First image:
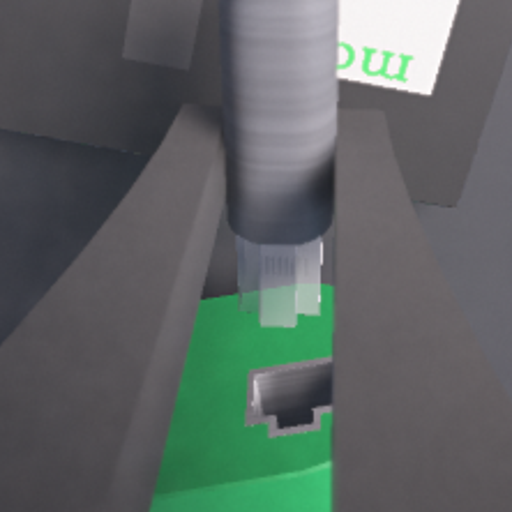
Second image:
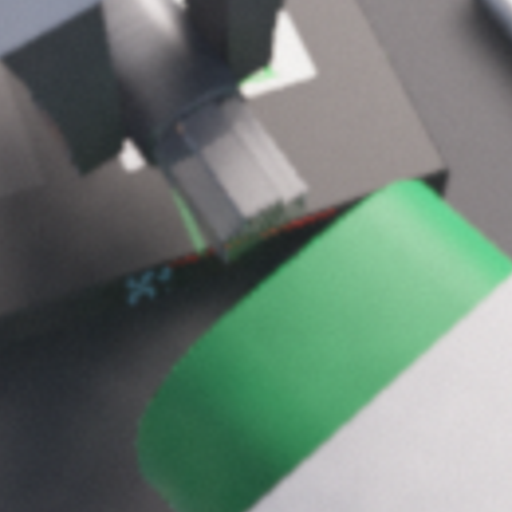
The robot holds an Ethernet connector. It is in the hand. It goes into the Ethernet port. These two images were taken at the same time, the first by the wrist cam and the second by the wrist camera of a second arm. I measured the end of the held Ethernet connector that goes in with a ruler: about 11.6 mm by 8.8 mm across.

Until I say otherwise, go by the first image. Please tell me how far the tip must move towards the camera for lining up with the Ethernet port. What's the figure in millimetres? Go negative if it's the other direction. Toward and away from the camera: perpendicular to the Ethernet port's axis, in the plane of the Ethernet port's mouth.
+6
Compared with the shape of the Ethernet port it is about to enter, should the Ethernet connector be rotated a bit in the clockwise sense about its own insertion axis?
No
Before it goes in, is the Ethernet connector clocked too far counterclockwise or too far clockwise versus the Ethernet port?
clockwise
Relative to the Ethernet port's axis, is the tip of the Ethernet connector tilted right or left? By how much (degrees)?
8.6° left
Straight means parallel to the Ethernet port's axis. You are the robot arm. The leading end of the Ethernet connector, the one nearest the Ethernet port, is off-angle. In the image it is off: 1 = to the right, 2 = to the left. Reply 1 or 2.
2
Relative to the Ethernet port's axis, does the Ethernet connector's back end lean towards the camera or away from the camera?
Towards
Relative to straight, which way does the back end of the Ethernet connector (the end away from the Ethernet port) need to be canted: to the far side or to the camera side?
Far side
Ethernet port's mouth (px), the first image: (294, 389)
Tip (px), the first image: (281, 295)
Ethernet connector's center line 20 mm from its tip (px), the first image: (280, 185)
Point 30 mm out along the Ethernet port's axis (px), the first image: (256, 213)
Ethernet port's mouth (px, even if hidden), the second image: (338, 268)
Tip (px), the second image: (266, 227)
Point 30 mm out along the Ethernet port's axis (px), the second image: (157, 101)
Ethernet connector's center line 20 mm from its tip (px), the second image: (173, 99)
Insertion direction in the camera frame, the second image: [0.68, 0.64, -0.34]
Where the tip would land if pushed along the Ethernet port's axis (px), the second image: (335, 291)
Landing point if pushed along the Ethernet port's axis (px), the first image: (293, 355)
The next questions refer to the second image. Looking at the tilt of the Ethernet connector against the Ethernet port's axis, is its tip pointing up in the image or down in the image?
Down
